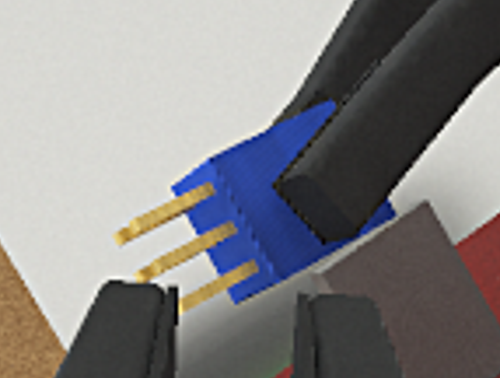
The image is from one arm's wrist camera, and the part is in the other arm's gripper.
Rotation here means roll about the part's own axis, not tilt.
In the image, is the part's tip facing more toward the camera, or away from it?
toward
